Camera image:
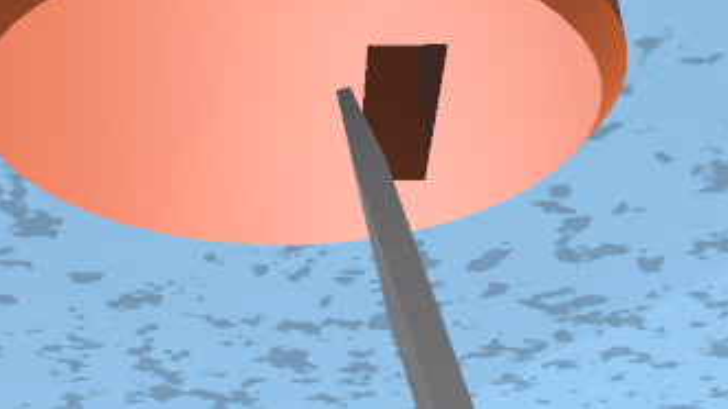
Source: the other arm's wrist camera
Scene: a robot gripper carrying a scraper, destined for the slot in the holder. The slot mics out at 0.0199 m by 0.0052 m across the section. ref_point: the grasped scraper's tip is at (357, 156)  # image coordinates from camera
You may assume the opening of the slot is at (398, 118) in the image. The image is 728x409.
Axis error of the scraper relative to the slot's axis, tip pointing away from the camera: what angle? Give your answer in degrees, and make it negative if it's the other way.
16
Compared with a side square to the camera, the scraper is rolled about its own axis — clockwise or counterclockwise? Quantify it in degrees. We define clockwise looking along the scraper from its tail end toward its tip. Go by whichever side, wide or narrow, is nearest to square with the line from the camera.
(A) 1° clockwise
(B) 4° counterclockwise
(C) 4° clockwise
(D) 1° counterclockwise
C
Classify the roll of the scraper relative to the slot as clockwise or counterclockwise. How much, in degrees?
8° counterclockwise
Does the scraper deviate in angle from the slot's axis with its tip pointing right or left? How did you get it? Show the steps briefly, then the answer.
Tip at (357, 156)
10 mm back along its center line: (396, 272)
If it were straight, that would be at (364, 299)
The difference has a component of 33.8 px right
At about 15.66 px/mm, that's 33.8 / 15.66 = 2.2 mm
Its tail end leans asin(2.2 / 10) = 13° that way, so its tip points left
So: Left
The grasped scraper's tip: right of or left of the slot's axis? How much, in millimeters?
3.0 mm left
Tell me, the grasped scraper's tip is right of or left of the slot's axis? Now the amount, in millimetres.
3.0 mm left
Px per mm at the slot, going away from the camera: 6.8
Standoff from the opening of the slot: 2.3 mm
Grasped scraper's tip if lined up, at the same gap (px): (400, 148)
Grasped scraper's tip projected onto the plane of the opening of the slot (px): (356, 125)
